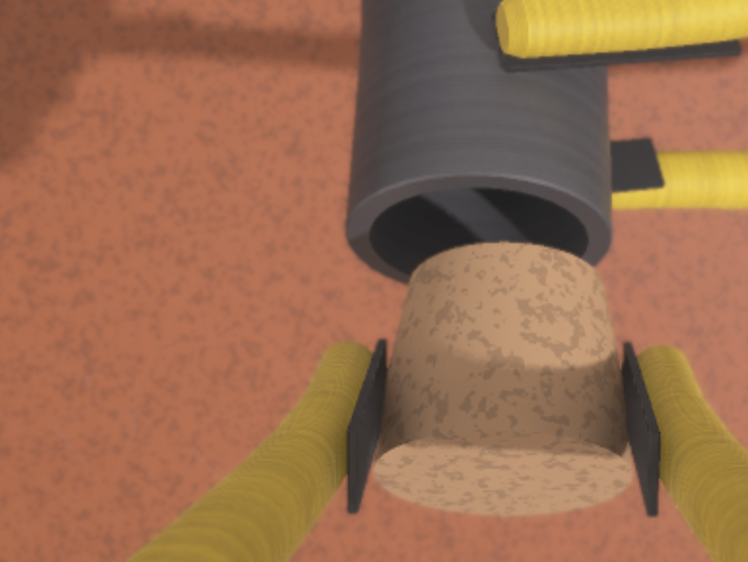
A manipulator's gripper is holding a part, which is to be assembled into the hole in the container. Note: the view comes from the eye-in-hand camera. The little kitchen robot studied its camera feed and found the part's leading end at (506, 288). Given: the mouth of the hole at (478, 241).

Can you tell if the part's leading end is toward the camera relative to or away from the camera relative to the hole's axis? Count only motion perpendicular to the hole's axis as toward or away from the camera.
Toward

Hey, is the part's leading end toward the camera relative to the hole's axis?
Yes

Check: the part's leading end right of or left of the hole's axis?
Right

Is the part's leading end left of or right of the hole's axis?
Right

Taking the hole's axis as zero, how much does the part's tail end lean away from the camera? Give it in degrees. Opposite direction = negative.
-1

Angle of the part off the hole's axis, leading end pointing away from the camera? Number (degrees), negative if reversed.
+1

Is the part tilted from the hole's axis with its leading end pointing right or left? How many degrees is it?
0 deg

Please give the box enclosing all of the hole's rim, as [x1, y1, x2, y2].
[369, 187, 587, 288]

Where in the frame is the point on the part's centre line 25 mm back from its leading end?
(503, 474)

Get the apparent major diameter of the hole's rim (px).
219 px

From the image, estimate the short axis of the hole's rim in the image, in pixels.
100 px

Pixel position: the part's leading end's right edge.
(602, 290)

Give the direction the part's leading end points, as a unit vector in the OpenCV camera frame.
[0.01, -0.85, 0.53]

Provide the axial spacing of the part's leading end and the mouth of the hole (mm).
8.7 mm

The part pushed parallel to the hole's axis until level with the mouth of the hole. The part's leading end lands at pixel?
(507, 229)
